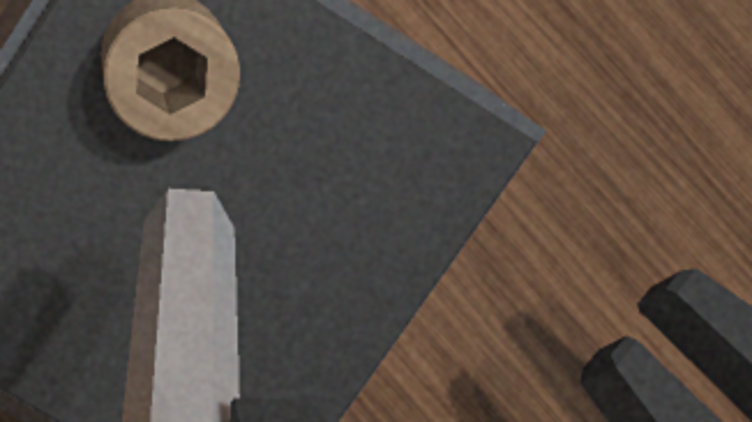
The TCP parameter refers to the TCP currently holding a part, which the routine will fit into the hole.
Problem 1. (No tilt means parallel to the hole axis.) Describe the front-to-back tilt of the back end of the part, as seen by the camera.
Leaning away from the camera

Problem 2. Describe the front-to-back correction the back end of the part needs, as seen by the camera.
Leaning toward the camera

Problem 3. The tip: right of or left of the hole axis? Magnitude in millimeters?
3 mm left

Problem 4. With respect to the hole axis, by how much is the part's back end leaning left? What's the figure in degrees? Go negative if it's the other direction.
+9

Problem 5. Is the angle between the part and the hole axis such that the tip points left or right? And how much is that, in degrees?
9 degrees right

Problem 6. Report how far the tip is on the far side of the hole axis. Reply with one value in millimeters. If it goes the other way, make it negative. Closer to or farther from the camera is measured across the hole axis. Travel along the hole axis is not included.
+9

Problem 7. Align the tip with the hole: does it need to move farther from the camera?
no

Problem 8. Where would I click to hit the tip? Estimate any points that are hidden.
[189, 222]

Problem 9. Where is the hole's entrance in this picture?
[172, 76]

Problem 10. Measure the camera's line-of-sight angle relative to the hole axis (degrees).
14

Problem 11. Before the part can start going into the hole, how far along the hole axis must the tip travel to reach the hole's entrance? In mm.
Hard to tell from nearly end-on: roughly 14 to 32 mm. A side view would help.

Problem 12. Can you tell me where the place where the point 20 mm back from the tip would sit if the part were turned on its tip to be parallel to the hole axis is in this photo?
[210, 297]

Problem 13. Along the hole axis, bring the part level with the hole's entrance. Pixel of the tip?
[166, 144]
